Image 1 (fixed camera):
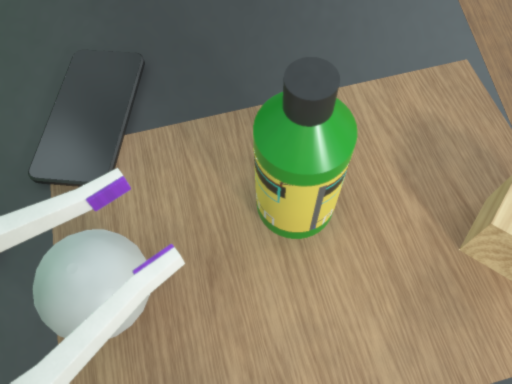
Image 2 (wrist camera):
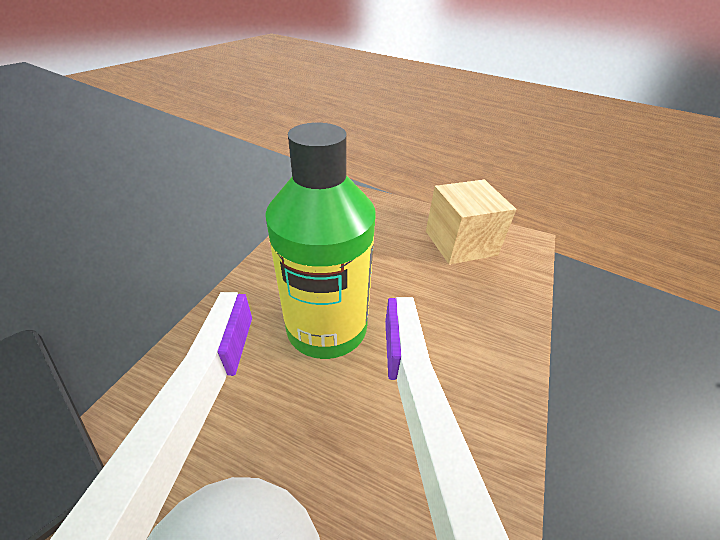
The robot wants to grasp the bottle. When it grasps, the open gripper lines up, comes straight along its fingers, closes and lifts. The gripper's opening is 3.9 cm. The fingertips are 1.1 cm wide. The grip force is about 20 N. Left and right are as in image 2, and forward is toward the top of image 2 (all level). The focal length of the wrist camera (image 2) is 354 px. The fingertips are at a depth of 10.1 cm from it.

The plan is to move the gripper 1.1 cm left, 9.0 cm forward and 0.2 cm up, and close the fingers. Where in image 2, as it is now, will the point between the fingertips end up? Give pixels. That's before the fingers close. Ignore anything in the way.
(310, 157)

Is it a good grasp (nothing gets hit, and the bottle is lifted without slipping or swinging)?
No.

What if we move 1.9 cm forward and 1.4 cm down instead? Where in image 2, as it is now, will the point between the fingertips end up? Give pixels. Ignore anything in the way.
(324, 293)

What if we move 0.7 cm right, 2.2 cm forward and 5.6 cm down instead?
(343, 353)

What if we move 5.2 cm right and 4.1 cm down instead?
(465, 383)

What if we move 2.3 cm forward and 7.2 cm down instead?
(329, 371)
